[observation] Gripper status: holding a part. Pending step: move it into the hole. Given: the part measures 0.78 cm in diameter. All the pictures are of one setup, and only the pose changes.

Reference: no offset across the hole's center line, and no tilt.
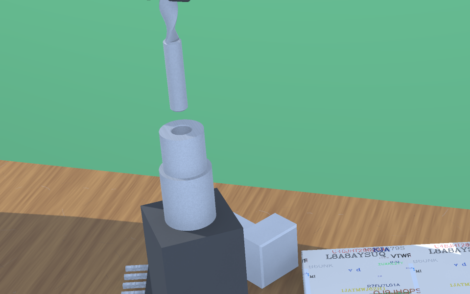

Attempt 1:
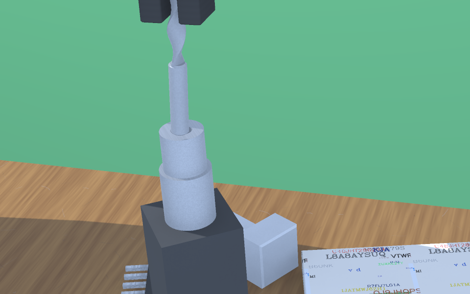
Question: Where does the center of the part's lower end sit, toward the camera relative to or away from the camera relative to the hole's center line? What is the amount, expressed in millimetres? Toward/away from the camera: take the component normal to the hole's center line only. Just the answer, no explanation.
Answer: toward, 11.3 mm
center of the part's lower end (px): x=180, y=132
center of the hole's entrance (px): x=181, y=129
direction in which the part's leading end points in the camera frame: [0.00, 0.87, 0.49]
